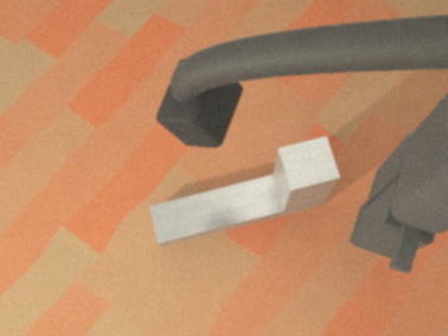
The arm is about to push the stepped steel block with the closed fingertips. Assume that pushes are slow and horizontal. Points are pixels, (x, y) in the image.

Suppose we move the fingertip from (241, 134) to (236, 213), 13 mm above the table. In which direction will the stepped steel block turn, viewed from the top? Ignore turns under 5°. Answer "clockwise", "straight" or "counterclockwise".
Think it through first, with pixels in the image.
In the image, it goes mostly down.
The center of mass is at (266, 192). Projected to the push's height, it's at (265, 196).
The push's line passes left of the center of mass.
Pushing down, left of the center of mass, turns it counterclockwise.
Answer: counterclockwise
